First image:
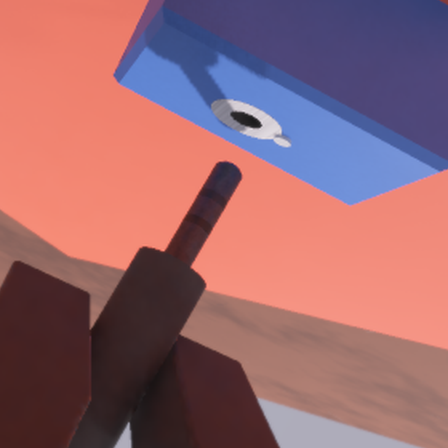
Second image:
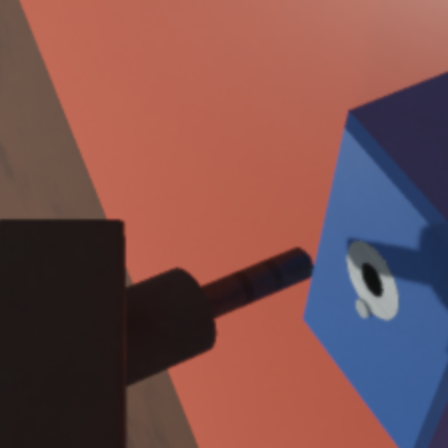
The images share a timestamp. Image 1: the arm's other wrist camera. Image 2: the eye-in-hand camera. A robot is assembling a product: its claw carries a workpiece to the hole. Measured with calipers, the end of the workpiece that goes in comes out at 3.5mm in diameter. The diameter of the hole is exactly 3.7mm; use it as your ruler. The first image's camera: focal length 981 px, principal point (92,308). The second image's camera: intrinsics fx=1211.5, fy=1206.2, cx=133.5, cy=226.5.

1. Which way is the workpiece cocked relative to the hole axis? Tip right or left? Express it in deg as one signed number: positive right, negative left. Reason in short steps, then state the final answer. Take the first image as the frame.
Tip at (231,167)
30 mm back along its center line: (100,390)
If it were straight, that would be at (123,405)
The difference has a component of 26.9 px left
At about 9.14 px/mm, that's 26.9 / 9.14 = 2.9 mm
Its tail end leans asin(2.9 / 30) = 6° that way, so its tip points right
So: +6
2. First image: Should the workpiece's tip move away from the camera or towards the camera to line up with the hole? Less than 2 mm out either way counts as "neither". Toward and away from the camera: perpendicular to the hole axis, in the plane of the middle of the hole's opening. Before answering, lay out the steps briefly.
The first image: tip at (231,167), hole at (246,119)
The second image: tip at (305,261), hole at (372,280)
Let g be the gap along the axis, d the offset away from the first image's camera, and s the offset to the right in the first image
s ≈ 0.7 mm
In the first image it looks 5.6 mm out along the axis: 0.93 g + 0.37 d = 5.6
In the second image it looks -4.4 mm across the axis (down is positive): -0.76 d + 0.65 s = -4.4
Solving: g = 3.5 mm, d = 6.4 mm
So: Towards
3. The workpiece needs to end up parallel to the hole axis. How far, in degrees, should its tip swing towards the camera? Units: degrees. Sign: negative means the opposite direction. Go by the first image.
+4
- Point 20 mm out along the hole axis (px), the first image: (172,283)
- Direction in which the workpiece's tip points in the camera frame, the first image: [0.50, -0.84, 0.21]
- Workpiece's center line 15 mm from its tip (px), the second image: (181,313)
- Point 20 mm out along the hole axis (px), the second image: (194,359)
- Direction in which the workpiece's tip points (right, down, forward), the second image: [0.85, -0.32, 0.42]
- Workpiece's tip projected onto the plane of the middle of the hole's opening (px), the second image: (334,249)
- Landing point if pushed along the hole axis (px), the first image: (243,140)
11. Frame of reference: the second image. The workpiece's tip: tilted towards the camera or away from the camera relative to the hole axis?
Away
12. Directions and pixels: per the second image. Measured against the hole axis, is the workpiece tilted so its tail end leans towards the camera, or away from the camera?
Towards
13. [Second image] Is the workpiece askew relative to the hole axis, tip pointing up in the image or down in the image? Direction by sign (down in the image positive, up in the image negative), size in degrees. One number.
0
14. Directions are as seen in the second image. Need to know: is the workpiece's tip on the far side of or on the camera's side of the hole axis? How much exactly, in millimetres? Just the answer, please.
Far side, 4.7 mm
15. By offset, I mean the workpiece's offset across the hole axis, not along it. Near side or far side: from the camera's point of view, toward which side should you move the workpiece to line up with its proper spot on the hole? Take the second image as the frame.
Near side
